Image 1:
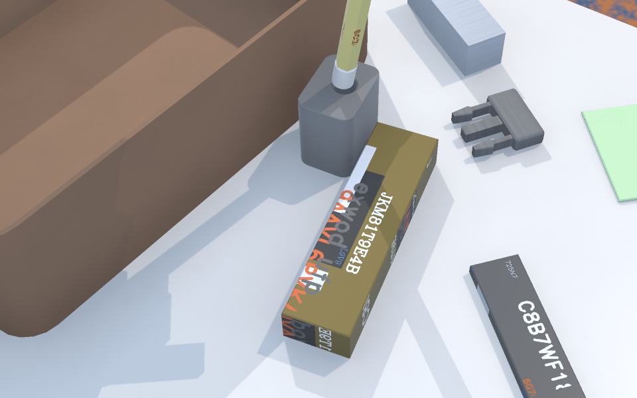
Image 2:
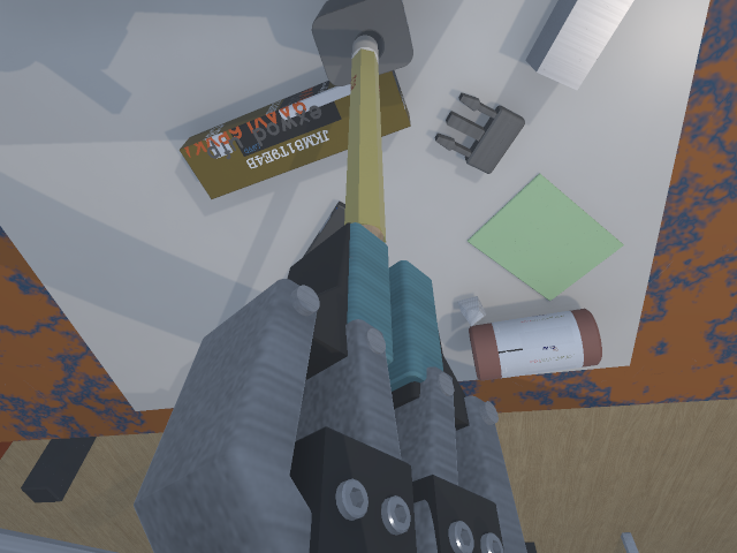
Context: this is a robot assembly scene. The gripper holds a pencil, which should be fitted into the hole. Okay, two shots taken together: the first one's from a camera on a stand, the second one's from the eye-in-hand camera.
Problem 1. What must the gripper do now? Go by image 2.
Swing the pencil's back end 9° up in the image, pivoting on its leading end. Move the pencil 2 mm right. Then slide it straight in.
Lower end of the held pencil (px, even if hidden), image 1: (342, 81)
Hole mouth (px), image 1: (344, 84)
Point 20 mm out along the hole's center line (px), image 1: (344, 55)
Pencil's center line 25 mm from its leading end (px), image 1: (349, 47)
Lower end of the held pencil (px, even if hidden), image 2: (365, 47)
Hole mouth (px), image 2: (369, 45)
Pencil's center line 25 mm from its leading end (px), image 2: (365, 73)
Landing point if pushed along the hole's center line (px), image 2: (365, 45)
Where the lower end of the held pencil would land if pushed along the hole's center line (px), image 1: (342, 86)
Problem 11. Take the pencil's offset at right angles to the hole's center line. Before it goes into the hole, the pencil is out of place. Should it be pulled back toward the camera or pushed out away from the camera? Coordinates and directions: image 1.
Pushed out
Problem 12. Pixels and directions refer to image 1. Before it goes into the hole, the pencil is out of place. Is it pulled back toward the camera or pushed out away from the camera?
Pulled back
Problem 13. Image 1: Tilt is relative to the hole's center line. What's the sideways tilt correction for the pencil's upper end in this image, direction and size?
Left, 8°
